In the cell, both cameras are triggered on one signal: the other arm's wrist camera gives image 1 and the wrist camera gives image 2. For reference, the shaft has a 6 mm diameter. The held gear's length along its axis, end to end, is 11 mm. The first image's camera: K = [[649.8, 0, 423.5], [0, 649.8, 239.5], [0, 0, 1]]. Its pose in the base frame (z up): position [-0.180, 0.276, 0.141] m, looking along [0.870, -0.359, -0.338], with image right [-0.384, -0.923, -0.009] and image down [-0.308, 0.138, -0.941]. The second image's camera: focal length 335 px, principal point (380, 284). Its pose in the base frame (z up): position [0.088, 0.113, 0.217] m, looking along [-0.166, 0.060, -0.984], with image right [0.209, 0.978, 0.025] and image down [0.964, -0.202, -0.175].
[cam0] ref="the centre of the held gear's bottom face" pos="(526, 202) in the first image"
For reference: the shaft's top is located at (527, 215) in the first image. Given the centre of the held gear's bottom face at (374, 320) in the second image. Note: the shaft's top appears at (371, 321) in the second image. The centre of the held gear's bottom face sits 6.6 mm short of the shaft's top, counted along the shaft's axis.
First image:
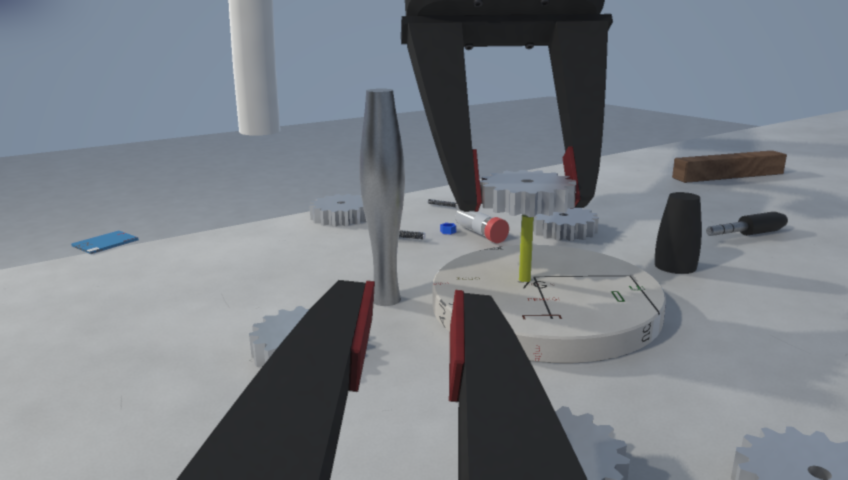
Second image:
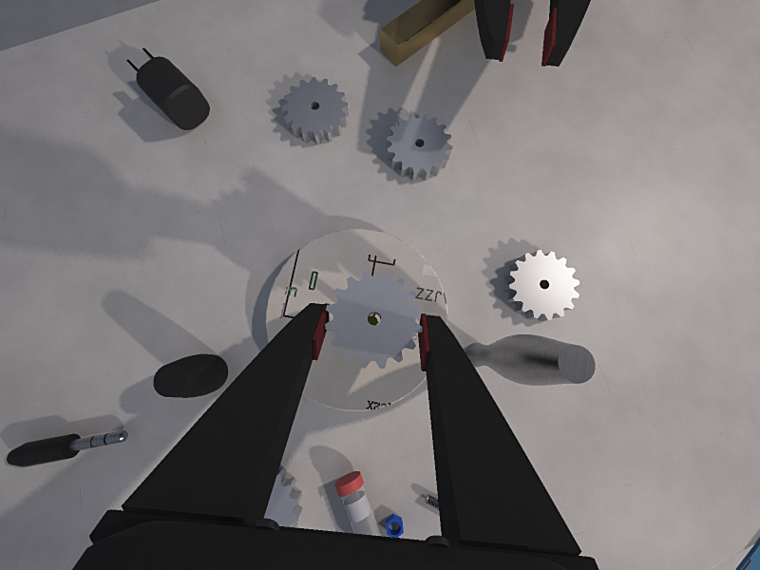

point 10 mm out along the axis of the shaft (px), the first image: (528, 195)
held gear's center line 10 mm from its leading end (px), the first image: (527, 182)
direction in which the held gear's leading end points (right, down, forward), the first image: [0.02, 0.94, 0.33]
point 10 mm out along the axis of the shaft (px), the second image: (371, 320)
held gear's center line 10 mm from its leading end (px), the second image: (374, 318)
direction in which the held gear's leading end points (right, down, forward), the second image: [-0.03, 0.17, 0.99]
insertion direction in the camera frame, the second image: [-0.02, 0.18, 0.98]
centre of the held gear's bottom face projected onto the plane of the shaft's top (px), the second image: (373, 321)
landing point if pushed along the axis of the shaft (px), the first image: (525, 215)
